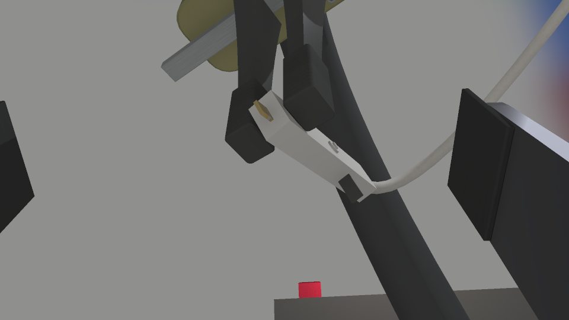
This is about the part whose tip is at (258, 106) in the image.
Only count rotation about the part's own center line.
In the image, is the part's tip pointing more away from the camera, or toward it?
Toward
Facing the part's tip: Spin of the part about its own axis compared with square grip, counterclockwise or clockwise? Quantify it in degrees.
Counterclockwise, 13 degrees
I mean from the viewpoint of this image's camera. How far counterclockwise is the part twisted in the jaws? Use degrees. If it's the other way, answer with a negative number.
13
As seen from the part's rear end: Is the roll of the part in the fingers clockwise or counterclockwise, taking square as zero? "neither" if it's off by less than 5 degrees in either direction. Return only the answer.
Clockwise
